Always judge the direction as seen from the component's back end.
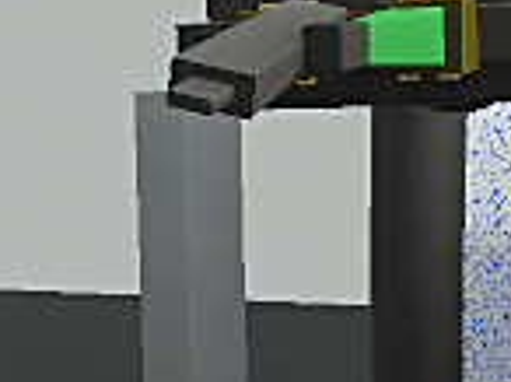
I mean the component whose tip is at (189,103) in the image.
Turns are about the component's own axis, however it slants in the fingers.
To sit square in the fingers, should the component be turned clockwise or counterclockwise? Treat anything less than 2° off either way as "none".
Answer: Clockwise

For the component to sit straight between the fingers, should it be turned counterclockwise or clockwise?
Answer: Clockwise
